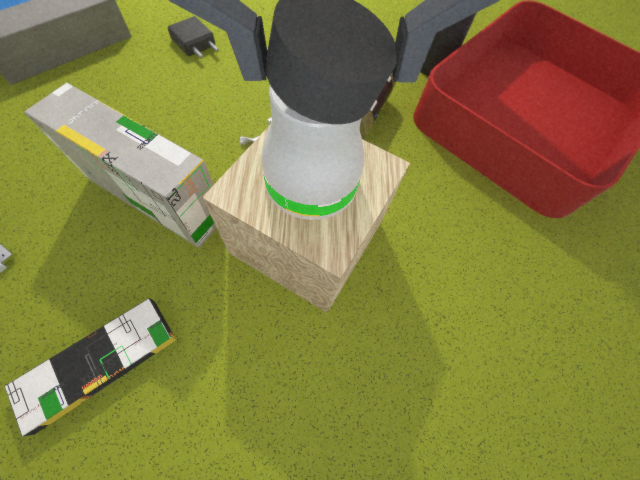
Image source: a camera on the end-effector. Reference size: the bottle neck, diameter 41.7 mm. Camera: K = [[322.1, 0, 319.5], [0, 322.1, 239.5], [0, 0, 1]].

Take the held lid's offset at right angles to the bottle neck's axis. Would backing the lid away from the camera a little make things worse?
No
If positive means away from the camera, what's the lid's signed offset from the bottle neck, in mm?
-3.1 mm
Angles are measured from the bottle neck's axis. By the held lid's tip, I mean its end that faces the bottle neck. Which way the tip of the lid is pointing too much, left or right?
It points too much to the left.
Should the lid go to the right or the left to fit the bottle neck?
It should go to the left.
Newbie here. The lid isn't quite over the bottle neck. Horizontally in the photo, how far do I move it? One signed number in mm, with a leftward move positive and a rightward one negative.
+1.3 mm
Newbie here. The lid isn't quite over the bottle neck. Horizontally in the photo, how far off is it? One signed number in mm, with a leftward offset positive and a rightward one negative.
-1.3 mm
